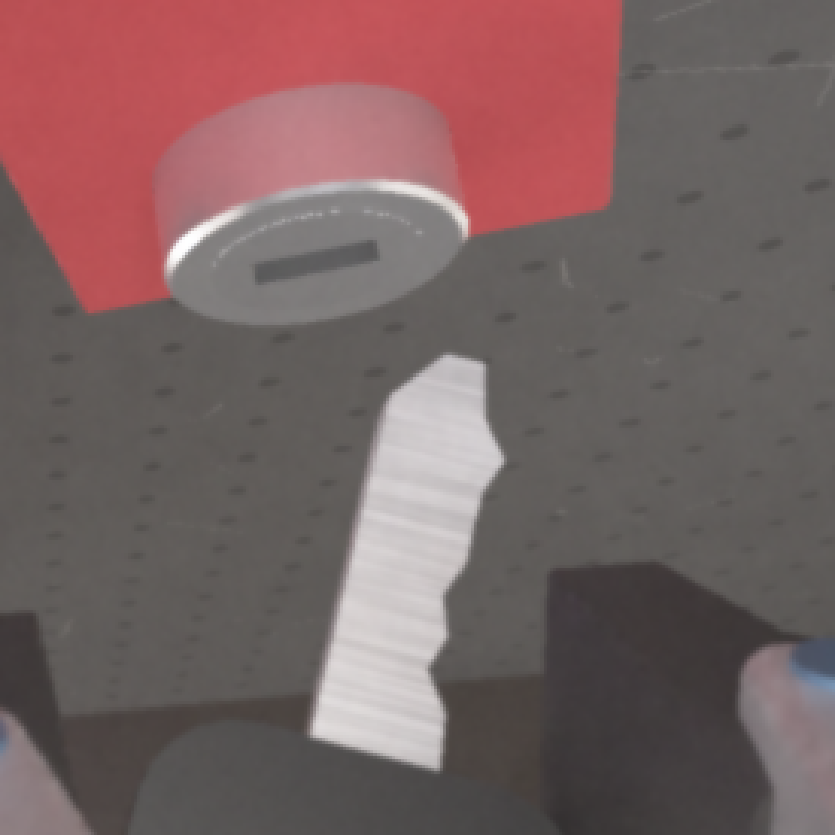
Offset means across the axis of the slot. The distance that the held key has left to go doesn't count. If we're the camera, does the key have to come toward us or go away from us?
away from us

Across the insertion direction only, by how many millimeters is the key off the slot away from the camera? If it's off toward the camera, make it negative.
-8 mm

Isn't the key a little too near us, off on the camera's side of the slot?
Yes

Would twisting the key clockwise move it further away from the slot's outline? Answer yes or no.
Yes

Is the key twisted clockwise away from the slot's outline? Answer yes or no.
Yes

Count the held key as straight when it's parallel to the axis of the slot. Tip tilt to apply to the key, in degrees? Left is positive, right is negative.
+21°

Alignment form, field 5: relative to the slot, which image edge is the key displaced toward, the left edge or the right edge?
Right edge

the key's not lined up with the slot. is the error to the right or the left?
to the right

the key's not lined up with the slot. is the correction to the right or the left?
to the left
